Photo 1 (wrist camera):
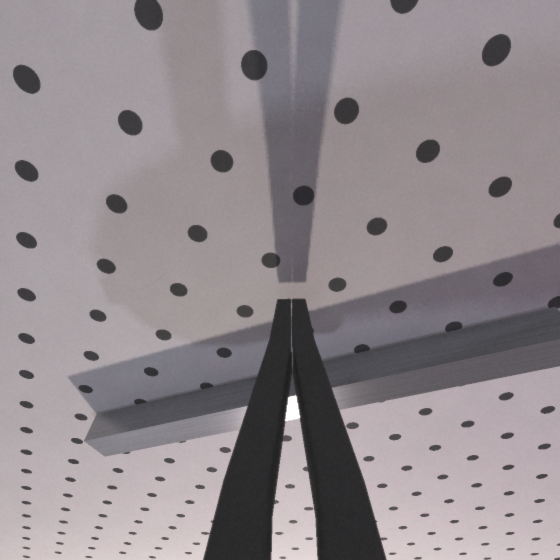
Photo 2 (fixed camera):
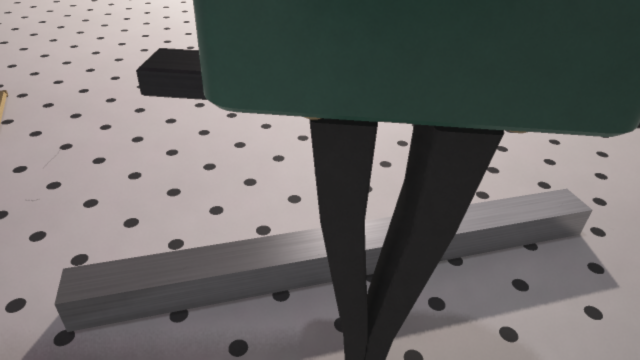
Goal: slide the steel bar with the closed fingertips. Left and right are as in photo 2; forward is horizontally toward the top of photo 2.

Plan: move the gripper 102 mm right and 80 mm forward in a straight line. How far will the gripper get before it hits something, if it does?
About 70 mm
